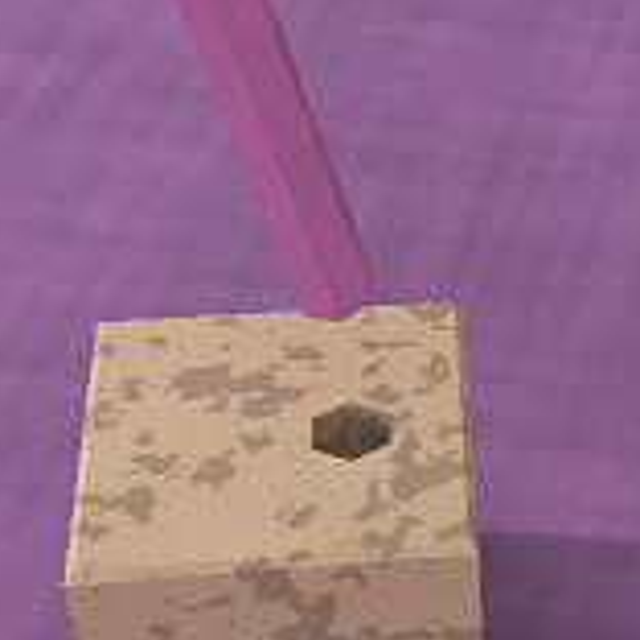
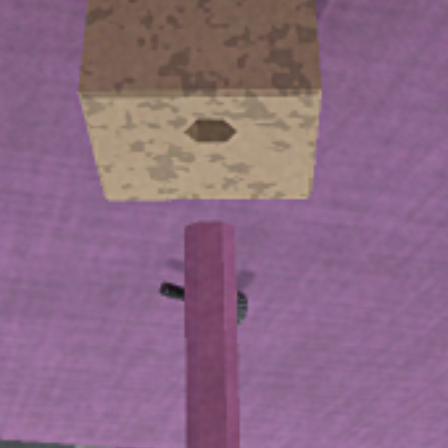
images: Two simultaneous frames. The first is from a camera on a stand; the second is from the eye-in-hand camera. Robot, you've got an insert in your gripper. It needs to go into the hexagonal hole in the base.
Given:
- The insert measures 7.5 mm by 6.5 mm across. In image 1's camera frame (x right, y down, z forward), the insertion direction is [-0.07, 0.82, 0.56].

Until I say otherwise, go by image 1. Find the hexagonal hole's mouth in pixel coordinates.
x=351, y=430
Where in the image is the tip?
x=340, y=296
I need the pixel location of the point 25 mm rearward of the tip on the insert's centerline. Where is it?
x=253, y=75
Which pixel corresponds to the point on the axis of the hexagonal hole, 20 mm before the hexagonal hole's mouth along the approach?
x=338, y=261
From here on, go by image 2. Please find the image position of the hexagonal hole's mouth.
x=210, y=131
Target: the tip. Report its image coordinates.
x=209, y=226
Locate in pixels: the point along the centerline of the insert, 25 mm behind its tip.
x=212, y=409
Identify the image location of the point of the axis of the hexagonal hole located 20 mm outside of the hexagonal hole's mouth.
x=209, y=251
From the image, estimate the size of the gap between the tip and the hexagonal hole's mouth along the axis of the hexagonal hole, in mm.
16.0 mm
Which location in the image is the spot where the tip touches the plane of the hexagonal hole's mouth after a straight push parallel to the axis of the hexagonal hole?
x=210, y=131
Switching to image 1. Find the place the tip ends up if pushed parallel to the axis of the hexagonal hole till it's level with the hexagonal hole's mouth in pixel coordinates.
x=350, y=431
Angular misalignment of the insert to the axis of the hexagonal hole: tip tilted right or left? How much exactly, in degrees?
right, 14°
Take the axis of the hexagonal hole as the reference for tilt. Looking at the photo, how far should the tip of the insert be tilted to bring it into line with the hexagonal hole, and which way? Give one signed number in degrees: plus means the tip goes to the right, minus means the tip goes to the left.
-14°
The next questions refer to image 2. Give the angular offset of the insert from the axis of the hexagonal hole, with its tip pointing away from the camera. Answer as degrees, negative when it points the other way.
-13
